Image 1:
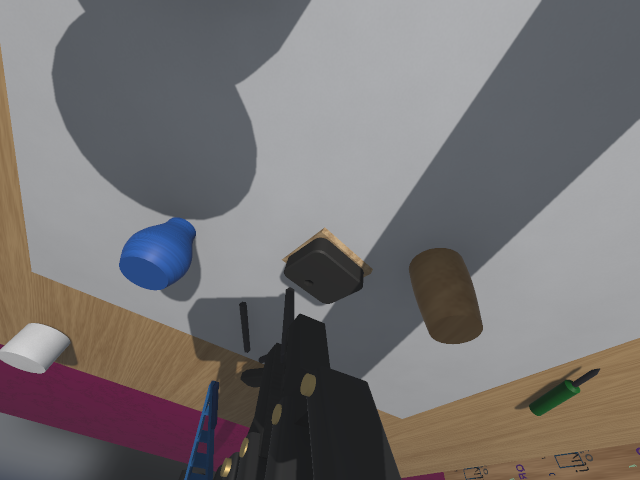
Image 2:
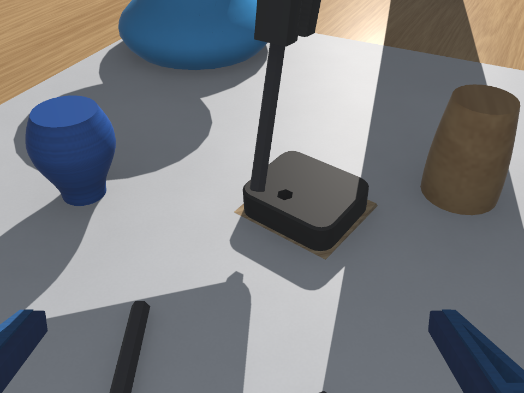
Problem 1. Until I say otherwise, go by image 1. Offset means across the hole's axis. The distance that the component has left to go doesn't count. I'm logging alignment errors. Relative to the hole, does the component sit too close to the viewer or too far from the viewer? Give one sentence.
It sits too far from the viewer.

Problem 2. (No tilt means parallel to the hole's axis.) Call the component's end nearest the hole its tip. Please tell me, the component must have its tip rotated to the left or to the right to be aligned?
To the right.

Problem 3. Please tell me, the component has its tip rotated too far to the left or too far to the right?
Too far to the left.

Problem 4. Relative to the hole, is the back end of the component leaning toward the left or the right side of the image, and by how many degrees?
Toward the right side, 6 degrees

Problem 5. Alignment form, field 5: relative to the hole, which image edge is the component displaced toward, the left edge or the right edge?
Left edge

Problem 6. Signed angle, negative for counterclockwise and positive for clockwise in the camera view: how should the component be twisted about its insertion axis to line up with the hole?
13°

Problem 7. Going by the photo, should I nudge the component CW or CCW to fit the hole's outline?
Nudge it 13° CW.

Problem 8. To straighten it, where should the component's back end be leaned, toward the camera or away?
It should be leaned away from the camera.

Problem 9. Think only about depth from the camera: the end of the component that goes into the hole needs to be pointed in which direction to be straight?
Toward the camera
